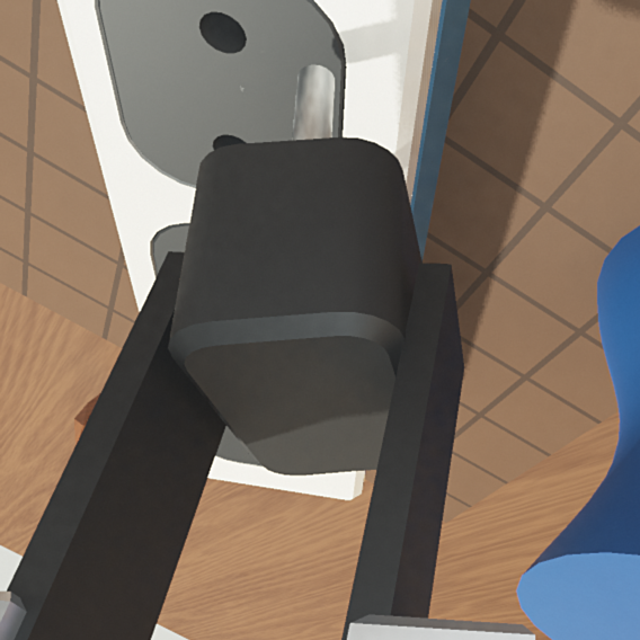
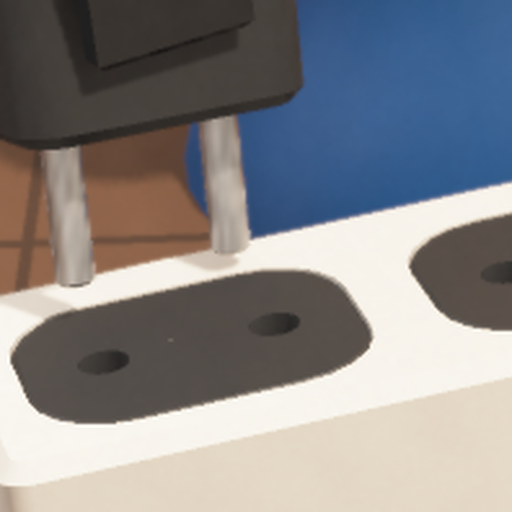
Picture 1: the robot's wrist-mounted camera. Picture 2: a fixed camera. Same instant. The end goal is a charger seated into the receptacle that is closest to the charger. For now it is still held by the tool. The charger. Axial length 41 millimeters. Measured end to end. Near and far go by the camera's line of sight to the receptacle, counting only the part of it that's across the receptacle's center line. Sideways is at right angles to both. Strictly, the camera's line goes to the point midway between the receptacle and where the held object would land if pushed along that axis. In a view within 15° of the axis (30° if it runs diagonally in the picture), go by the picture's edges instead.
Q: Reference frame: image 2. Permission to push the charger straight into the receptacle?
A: Not yet. Swing the charger's back end 2.4° left and 10.7° towards the camera, pivoting on its leading end. Turn it 13.6° clockwise, as seen from its back end. Shift the charger 2.6 mm right and 14.3 mm towards the camera. Then push it straight in.
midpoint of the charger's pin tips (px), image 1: (333, 133)
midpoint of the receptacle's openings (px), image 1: (228, 96)
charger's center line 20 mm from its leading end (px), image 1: (327, 254)
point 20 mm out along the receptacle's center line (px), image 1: (177, 199)
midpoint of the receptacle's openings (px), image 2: (189, 343)
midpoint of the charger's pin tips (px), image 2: (154, 267)
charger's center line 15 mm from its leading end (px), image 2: (139, 134)
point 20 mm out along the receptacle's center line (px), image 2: (164, 172)
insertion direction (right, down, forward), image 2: [0.15, 0.86, 0.49]
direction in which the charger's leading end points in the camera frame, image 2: [0.11, 0.94, 0.32]
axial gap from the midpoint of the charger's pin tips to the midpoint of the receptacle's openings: 3.0 mm
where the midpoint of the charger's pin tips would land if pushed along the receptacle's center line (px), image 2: (157, 292)
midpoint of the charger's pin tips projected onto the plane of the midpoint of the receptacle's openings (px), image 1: (338, 119)
